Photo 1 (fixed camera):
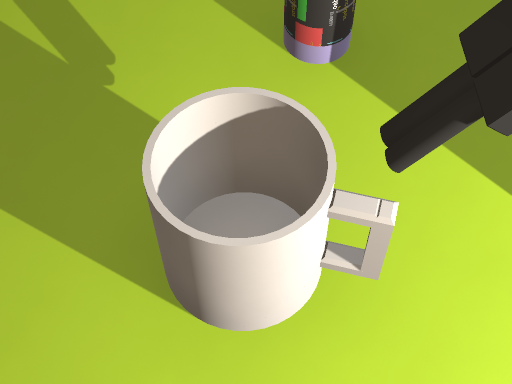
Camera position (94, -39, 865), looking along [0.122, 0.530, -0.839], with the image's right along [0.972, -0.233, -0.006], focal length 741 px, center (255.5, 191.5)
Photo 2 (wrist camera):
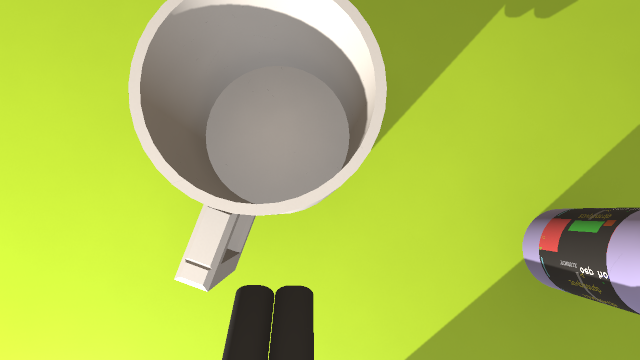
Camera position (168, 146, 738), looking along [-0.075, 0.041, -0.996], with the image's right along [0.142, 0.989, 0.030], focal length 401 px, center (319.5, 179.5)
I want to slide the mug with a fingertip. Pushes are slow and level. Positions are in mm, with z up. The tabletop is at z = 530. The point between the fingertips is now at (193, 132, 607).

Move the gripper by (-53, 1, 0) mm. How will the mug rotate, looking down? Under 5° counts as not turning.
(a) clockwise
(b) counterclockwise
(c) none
c
